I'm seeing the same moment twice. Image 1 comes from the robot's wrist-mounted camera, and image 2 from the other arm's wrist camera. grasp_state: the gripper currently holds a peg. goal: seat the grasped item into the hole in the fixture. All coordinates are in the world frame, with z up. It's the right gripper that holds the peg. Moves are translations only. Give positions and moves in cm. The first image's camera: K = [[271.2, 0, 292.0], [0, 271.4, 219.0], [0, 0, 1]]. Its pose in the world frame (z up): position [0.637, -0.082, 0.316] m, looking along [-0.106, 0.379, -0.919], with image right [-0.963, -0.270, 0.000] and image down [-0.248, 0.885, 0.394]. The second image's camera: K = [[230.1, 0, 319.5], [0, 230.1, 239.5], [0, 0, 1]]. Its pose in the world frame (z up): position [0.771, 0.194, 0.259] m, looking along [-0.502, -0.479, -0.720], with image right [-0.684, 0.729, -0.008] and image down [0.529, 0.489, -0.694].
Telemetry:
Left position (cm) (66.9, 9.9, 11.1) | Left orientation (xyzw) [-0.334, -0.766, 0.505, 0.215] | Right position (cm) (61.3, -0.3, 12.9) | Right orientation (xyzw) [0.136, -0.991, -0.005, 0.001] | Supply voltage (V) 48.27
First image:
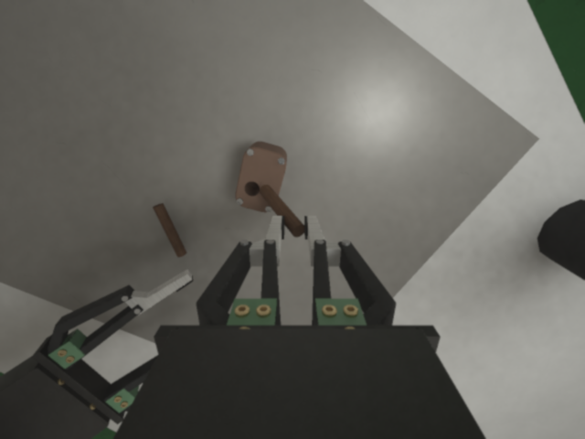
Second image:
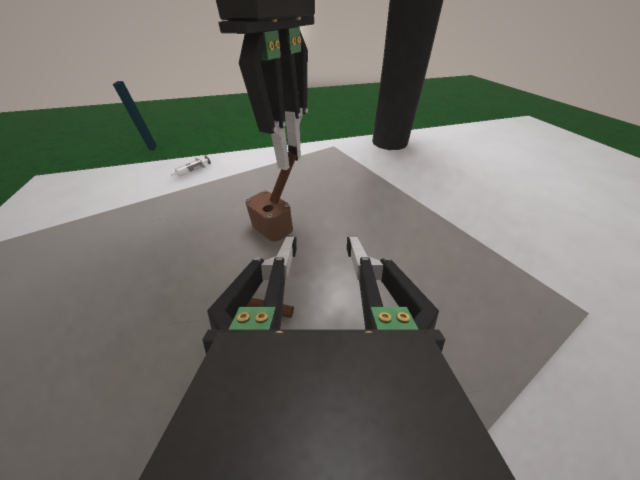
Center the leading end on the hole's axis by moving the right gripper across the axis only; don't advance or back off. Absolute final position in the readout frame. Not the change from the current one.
(62.5, 0.0, 12.9)
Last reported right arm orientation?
[0.136, -0.991, -0.005, 0.001]
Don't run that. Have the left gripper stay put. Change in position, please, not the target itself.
(0.0, 0.0, 0.0)
